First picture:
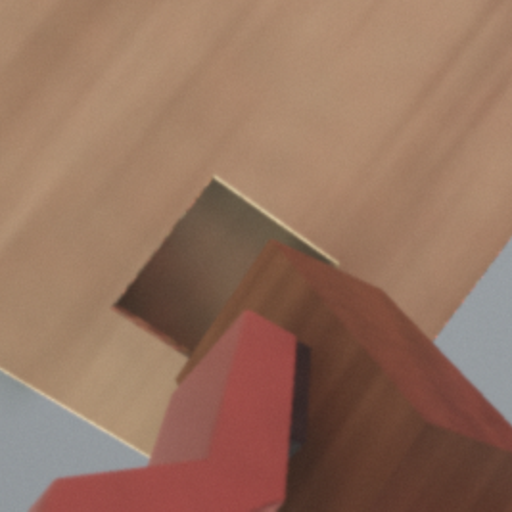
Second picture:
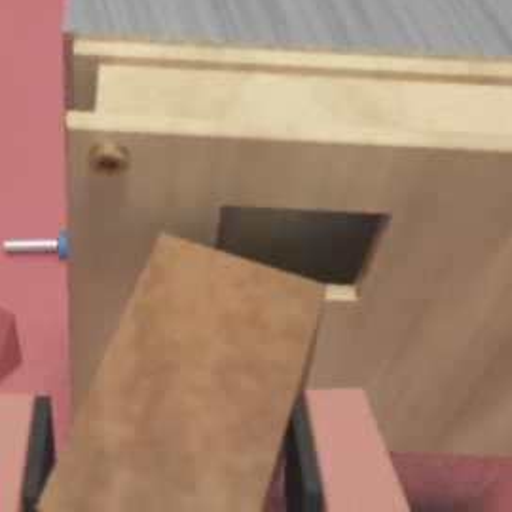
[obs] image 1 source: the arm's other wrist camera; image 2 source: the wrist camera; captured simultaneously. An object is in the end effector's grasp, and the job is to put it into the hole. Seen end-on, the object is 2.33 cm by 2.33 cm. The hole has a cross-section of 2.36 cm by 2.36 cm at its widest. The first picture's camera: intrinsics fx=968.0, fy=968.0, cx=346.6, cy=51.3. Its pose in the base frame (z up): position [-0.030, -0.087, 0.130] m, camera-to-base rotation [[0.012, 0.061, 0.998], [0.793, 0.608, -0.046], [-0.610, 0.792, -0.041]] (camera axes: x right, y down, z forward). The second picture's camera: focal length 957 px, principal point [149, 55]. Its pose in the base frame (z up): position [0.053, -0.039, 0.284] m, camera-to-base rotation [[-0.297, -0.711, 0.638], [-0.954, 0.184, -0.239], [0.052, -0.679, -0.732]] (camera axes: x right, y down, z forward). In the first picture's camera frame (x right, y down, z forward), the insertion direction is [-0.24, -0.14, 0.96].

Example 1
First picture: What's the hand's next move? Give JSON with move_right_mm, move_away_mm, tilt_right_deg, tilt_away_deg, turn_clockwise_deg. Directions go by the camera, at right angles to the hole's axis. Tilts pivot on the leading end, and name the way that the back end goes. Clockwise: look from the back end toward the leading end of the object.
{"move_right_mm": -5.0, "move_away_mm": -6.7, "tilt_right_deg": -10, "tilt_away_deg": -17, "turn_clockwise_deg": 5}
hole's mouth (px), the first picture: [227, 285]
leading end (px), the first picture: [283, 332]
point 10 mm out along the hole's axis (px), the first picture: [236, 312]
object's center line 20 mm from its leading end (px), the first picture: [351, 422]
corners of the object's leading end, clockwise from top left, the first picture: [270, 238], [382, 289], [295, 417], [174, 379]
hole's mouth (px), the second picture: [293, 256]
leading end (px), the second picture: [238, 303]
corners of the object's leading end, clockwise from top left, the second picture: [160, 232], [327, 285], [310, 370], [162, 319]
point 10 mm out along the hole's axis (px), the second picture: [298, 318]
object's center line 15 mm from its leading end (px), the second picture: [203, 399]
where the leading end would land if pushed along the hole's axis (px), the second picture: [236, 255]
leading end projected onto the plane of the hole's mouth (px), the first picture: [274, 310]
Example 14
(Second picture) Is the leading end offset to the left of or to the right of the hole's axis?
left
